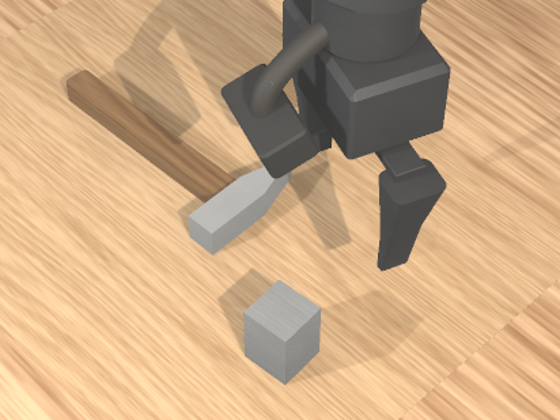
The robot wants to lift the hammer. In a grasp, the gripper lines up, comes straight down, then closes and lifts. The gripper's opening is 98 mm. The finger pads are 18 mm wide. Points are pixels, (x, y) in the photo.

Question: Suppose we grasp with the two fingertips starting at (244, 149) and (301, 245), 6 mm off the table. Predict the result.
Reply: It's held firmly, and lifts cleanly.
